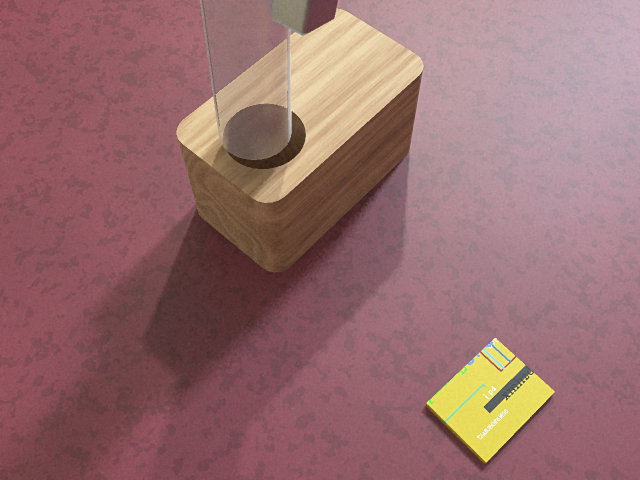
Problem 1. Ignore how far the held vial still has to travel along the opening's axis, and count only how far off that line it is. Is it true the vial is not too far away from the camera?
Yes
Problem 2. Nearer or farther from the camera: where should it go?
farther
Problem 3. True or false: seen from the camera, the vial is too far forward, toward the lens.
True
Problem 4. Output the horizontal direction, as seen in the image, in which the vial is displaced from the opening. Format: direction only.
left
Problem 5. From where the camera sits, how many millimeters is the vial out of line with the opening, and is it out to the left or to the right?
2.7 mm, to the left
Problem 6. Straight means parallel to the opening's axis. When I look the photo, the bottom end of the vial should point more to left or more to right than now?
right
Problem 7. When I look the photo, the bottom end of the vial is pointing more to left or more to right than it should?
left
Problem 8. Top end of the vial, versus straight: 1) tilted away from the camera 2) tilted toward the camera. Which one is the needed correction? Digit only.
2
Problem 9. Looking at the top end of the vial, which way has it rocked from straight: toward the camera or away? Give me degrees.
Away from the camera, 2°
